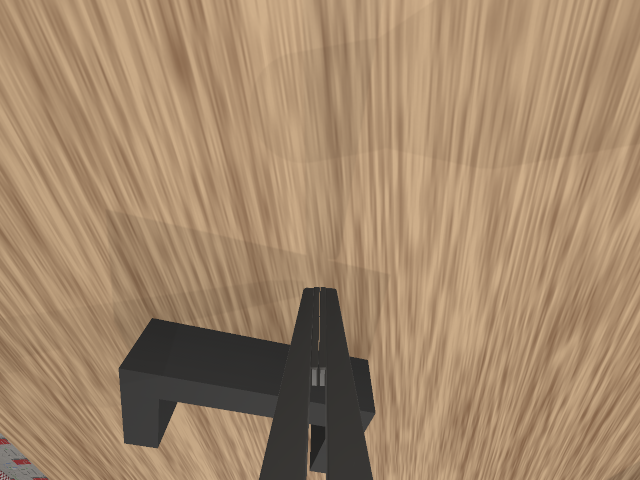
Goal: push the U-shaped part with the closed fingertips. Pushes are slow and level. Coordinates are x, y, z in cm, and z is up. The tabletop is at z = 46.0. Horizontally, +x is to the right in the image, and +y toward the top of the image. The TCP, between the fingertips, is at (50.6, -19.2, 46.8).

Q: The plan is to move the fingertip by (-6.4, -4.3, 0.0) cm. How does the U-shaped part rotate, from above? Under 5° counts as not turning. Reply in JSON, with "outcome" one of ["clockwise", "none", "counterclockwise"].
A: {"outcome": "counterclockwise"}

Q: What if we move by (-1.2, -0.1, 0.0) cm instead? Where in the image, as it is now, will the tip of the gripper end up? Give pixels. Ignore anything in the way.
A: (291, 296)

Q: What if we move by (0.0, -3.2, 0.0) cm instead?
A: (319, 346)
